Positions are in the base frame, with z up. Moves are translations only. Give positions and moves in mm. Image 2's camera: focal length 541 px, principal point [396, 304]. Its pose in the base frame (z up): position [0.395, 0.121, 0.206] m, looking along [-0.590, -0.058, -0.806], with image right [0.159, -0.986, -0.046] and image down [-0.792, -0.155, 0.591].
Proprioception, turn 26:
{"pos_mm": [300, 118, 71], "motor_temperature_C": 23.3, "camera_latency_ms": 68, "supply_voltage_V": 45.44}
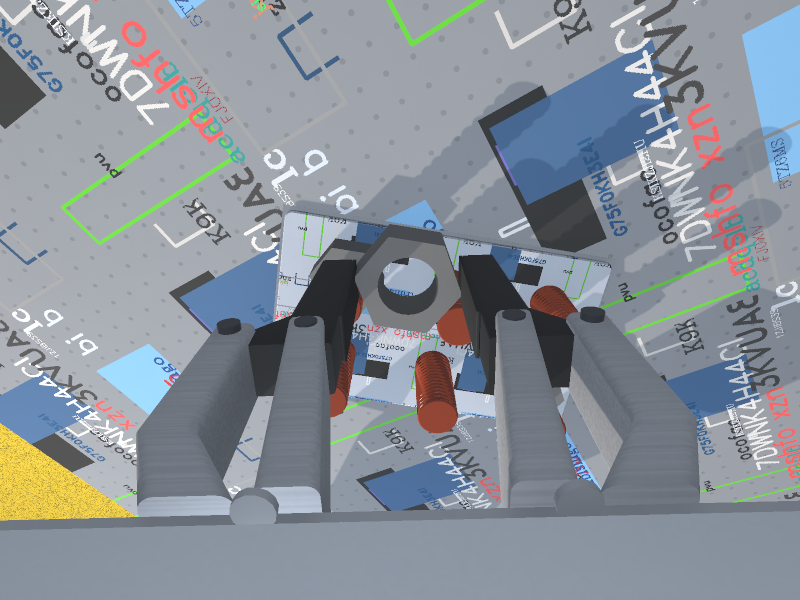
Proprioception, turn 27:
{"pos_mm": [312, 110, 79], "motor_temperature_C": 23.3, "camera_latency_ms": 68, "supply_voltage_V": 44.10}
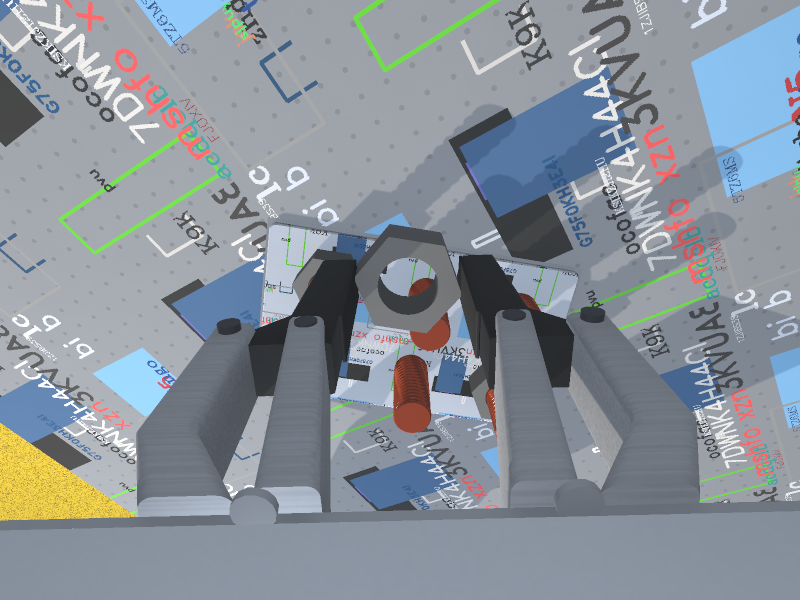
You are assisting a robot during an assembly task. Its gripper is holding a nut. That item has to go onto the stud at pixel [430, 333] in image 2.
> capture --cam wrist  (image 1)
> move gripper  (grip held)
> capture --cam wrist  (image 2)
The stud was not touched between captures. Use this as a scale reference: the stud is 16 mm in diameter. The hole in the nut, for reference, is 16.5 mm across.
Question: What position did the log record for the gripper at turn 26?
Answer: [300, 118, 71]

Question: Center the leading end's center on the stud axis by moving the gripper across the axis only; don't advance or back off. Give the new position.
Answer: [278, 95, 87]

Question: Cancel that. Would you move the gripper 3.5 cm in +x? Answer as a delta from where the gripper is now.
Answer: [35, 0, 0]
